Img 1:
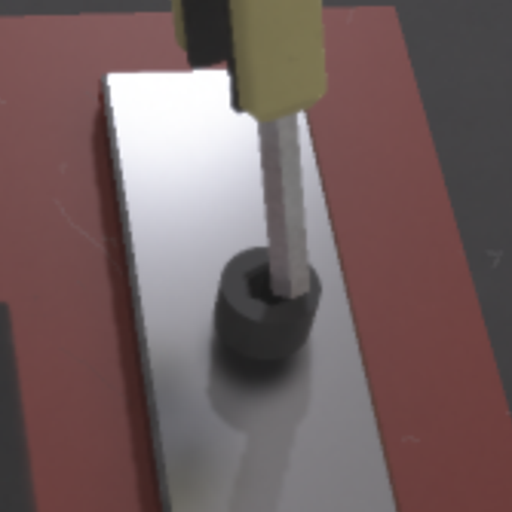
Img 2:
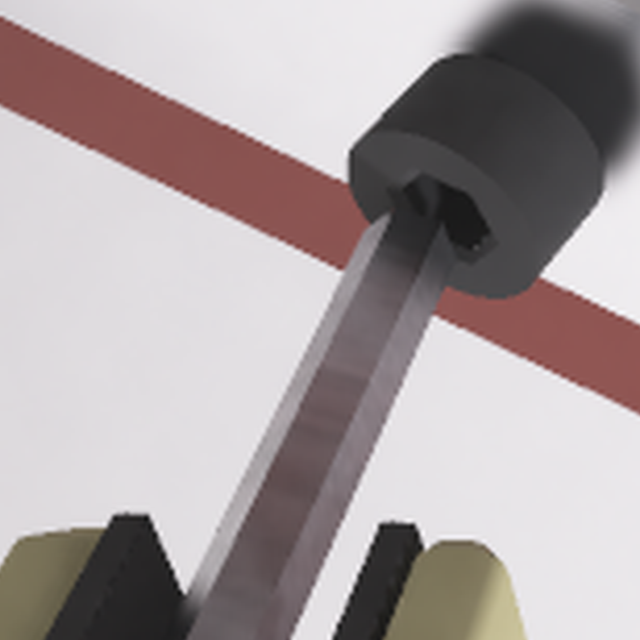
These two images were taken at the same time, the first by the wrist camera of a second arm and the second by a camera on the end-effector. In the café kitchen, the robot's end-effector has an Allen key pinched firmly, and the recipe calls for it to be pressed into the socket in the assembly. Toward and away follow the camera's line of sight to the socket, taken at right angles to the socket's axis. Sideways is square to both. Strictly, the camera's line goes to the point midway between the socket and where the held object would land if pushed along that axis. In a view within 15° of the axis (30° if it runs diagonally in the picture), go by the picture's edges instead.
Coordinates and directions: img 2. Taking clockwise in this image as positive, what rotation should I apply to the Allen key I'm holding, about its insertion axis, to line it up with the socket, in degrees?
-7°
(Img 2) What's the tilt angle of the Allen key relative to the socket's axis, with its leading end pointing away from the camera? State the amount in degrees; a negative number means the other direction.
17
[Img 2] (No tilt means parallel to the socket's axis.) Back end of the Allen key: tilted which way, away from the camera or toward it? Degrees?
Toward the camera, 17°
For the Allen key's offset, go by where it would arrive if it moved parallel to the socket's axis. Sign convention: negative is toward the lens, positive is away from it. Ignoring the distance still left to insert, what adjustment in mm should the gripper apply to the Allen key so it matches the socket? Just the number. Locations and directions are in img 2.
-3
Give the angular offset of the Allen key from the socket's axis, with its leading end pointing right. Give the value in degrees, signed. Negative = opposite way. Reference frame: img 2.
-11
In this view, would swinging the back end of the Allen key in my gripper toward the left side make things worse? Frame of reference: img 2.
No
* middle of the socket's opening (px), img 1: (270, 284)
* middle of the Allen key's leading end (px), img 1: (290, 288)
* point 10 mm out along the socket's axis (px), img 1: (283, 234)
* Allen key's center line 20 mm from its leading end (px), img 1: (280, 156)
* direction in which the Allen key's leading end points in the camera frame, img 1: [0.18, 0.78, 0.60]
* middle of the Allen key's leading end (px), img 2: (413, 240)
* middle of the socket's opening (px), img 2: (442, 217)
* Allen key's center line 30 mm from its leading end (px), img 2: (244, 604)
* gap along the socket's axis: 1 mm
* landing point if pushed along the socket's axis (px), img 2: (421, 230)
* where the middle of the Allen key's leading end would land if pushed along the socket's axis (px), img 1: (289, 292)
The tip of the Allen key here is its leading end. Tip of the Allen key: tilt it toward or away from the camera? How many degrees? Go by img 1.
Away, 13°
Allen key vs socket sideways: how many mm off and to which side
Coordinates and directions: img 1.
3 mm, right
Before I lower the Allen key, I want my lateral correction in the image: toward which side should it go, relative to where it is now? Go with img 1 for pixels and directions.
The left.
